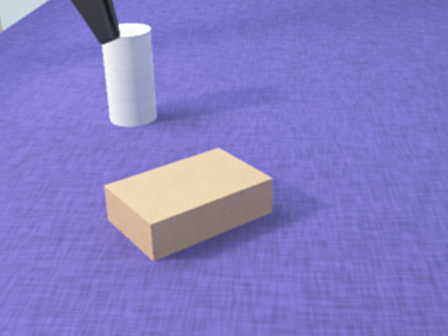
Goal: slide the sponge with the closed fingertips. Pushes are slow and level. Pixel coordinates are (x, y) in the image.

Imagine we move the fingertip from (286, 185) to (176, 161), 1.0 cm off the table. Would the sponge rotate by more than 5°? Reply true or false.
true
